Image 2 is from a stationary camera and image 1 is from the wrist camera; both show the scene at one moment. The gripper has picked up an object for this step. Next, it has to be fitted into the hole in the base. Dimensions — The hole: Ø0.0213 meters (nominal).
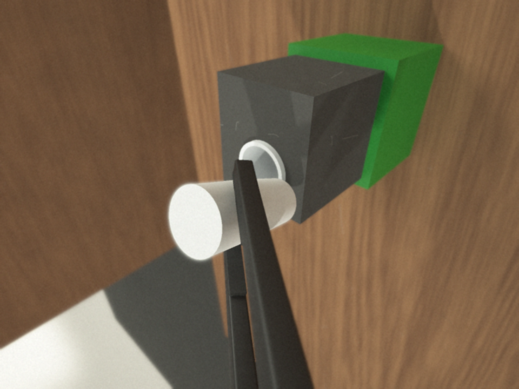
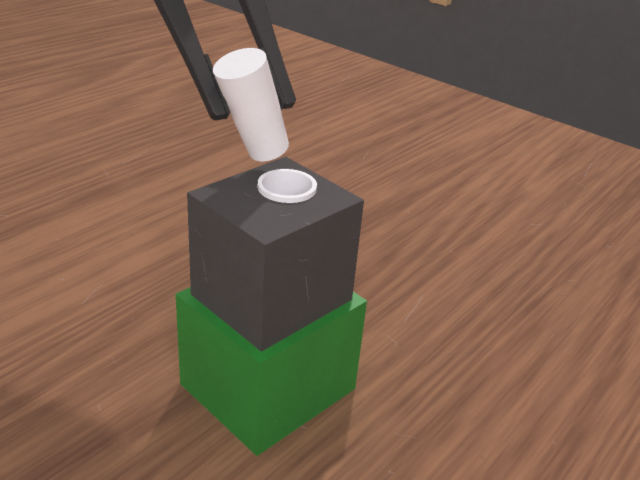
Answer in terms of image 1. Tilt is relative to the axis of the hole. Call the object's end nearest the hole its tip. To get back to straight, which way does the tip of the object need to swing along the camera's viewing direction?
Toward the camera
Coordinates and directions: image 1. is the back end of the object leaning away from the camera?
no
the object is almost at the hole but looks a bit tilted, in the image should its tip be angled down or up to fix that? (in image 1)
its tip should be angled up.
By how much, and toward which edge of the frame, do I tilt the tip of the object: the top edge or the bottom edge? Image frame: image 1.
11° toward the top edge
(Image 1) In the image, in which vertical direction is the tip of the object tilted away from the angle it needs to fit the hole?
Down
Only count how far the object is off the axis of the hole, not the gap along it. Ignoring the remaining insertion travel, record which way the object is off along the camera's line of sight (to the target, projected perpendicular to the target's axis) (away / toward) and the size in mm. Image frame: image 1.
Toward, 9 mm
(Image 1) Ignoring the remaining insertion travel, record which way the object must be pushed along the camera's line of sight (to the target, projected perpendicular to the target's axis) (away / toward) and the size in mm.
Away, 9 mm
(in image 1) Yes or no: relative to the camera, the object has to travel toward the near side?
No
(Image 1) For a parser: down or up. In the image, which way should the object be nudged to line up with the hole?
up
